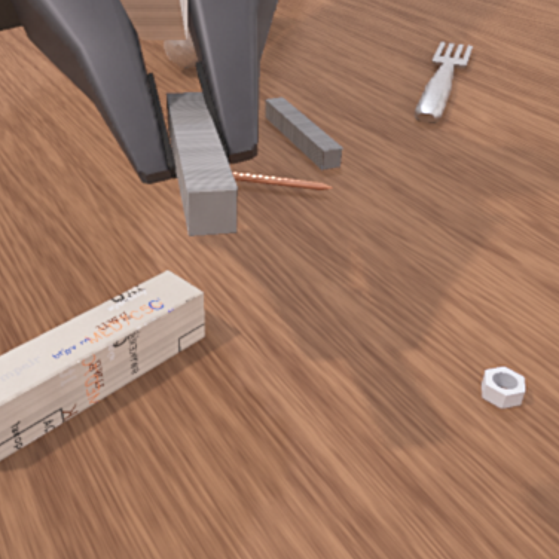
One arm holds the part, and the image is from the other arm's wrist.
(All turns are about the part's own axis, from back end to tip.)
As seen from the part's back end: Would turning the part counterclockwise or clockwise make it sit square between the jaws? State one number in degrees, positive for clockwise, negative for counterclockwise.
11
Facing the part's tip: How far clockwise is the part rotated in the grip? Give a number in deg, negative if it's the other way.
11
